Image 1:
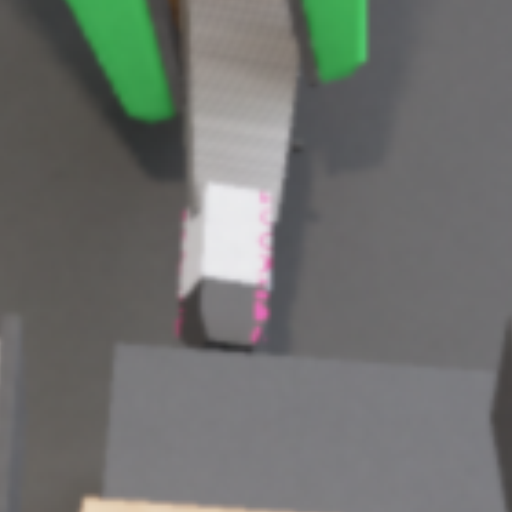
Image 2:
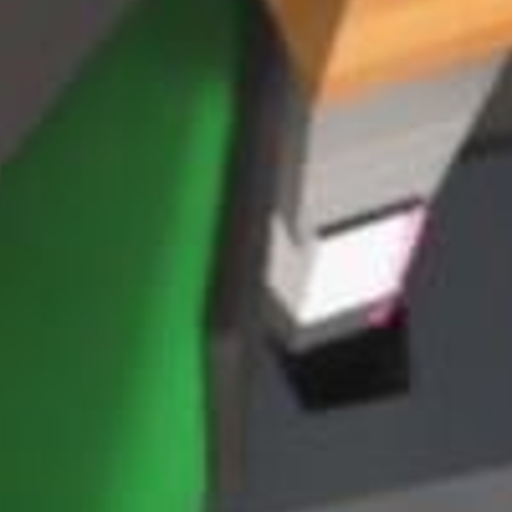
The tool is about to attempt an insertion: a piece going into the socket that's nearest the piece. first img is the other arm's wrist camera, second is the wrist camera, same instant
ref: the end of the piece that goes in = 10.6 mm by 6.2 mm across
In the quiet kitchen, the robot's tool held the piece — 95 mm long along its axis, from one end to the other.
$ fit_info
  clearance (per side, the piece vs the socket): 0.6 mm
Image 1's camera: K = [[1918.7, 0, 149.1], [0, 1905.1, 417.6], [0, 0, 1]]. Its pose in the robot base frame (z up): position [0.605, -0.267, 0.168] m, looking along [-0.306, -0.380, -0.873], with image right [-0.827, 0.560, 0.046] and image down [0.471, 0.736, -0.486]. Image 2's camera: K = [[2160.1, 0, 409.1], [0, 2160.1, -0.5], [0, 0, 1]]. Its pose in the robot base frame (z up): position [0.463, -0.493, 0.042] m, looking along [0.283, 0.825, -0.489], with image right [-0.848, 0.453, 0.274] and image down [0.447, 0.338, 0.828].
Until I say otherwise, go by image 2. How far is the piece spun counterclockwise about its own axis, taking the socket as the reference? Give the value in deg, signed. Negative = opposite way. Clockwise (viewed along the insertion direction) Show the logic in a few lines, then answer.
Across its tip, its midline runs from (277, 330) to (358, 302)
Matched to the socket, that would run from (275, 324) to (360, 307)
So it's rolled about 8° counterclockwise
Answer: 8

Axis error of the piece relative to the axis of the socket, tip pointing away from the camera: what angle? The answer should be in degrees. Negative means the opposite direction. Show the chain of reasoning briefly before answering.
If it were straight, the piece would be seen about 26° from end-on
It's seen about 26° from end-on
Its back end leans 26 - 26 = 0°
Answer: 0
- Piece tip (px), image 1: (226, 351)
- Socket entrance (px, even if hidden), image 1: (250, 406)
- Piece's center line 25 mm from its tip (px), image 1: (234, 177)
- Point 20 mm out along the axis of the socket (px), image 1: (256, 260)
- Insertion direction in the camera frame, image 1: [-0.06, 0.87, -0.49]
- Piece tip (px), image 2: (318, 316)
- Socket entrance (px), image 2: (345, 359)
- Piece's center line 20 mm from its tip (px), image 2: (353, 194)
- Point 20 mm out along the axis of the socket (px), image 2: (382, 247)
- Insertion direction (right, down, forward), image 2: [-0.16, 0.54, 0.83]
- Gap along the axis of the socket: 7.6 mm
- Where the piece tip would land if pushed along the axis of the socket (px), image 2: (306, 356)
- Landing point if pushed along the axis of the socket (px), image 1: (223, 408)

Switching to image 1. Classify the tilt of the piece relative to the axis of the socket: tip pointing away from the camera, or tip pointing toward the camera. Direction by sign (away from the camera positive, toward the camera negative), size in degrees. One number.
0
